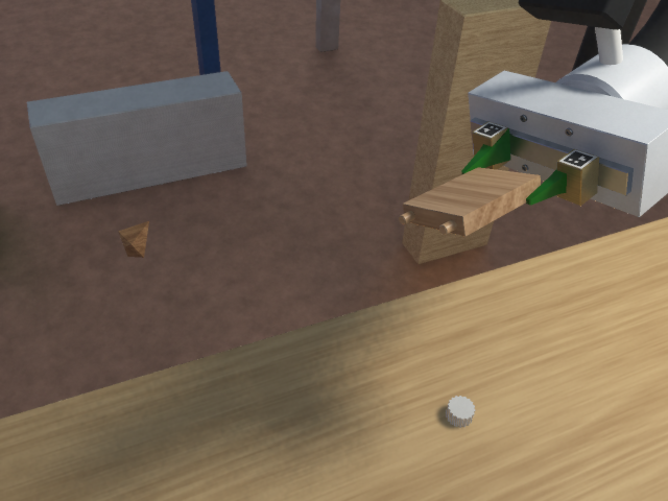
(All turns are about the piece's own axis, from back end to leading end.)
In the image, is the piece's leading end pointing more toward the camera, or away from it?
Toward
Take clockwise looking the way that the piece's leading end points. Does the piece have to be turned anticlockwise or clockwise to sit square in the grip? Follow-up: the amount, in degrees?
12° anticlockwise
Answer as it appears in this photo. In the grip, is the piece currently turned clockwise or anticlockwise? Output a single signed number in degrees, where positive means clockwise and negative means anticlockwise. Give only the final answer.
-12
